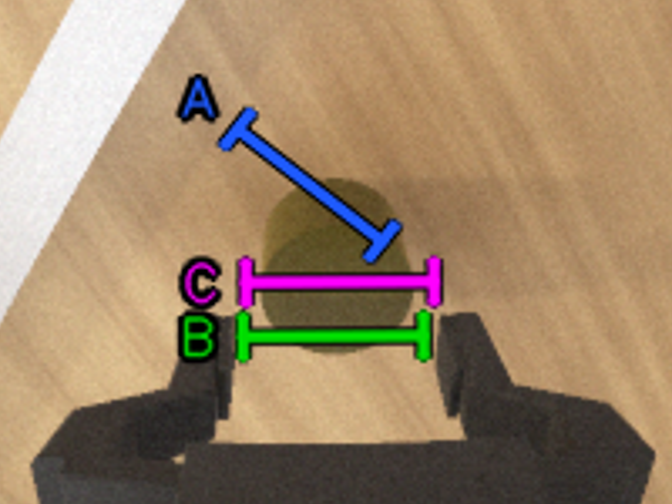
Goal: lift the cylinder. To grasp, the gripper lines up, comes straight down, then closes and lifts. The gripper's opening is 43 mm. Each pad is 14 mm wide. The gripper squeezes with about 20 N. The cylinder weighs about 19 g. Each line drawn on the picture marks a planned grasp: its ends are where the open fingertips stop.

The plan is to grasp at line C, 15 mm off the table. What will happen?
It's held firmly, and lifts cleanly.
